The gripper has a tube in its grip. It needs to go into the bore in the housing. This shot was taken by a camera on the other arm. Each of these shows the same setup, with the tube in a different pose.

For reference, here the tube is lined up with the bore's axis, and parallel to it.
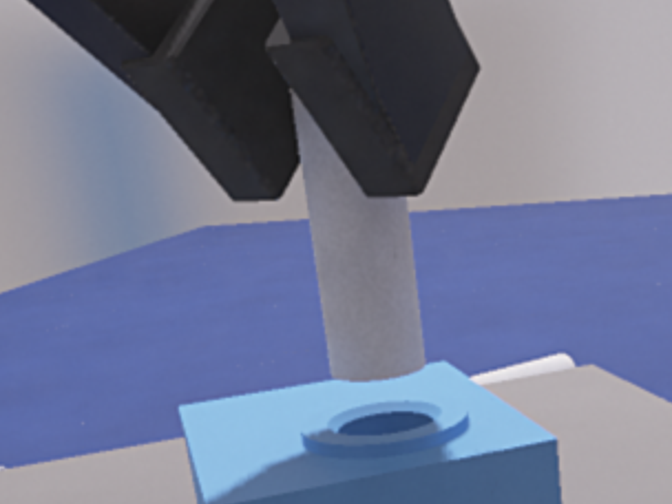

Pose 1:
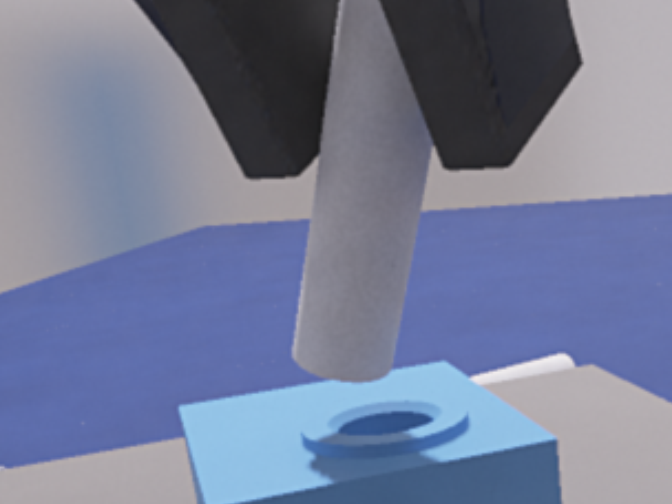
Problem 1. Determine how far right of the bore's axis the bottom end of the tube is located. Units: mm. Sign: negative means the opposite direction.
-5.4

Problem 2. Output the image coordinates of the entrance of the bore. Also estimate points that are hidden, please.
(384, 417)

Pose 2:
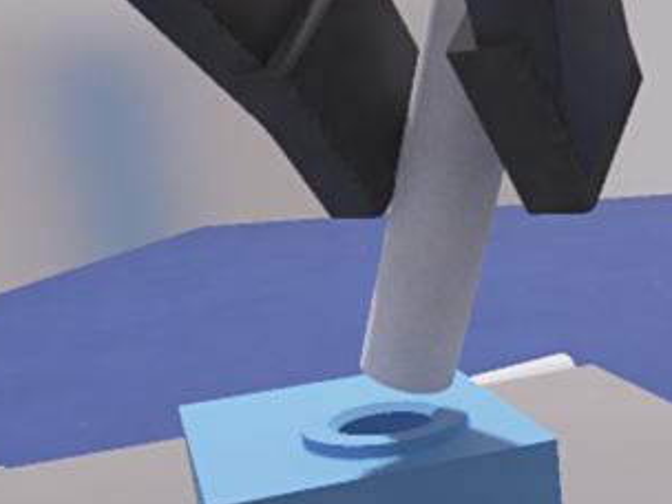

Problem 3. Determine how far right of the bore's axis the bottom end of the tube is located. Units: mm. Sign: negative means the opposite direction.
4.6

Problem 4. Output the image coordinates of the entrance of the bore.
(384, 417)

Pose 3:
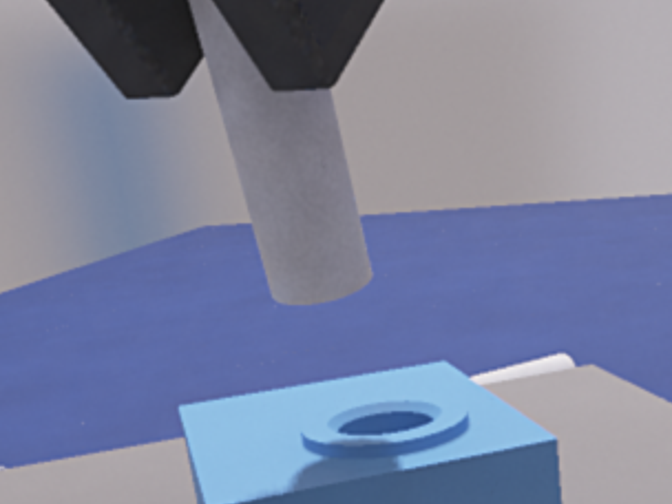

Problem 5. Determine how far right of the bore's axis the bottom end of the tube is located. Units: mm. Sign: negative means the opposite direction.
-6.9

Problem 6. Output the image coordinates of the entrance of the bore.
(384, 417)

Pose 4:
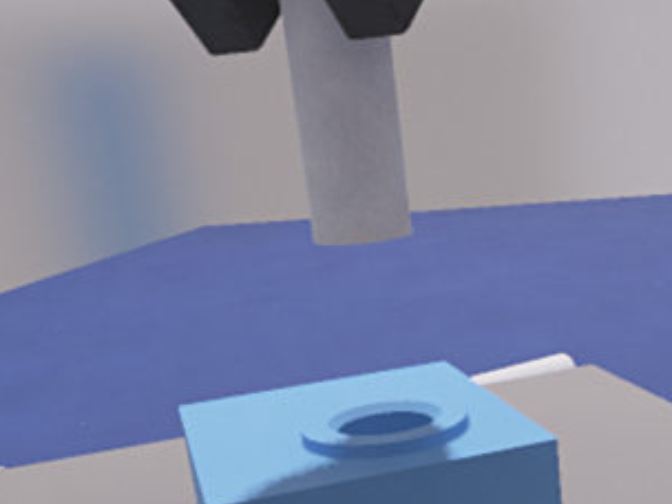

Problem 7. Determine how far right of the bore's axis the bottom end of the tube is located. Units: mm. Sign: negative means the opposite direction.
0.2

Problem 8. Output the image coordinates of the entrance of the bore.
(384, 417)

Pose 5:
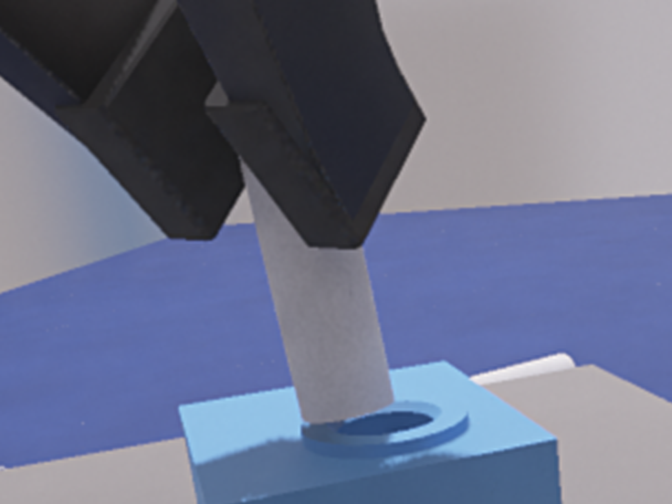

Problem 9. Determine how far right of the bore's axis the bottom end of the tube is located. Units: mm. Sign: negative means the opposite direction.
-5.6

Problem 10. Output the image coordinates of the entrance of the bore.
(384, 417)

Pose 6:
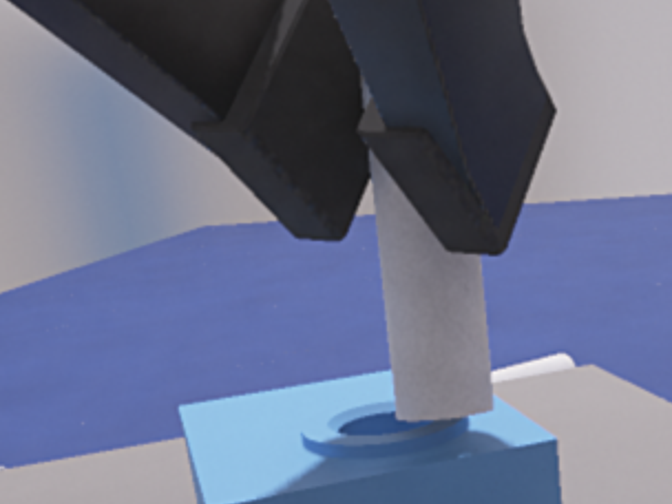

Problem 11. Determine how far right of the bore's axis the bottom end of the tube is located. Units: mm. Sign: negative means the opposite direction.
9.7

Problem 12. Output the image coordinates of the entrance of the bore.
(384, 417)

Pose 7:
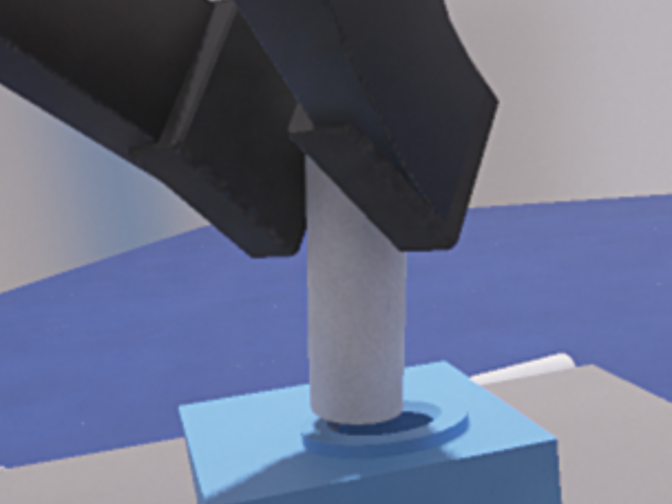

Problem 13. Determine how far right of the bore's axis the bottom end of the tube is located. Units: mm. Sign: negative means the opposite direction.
-4.3

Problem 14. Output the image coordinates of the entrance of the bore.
(384, 417)
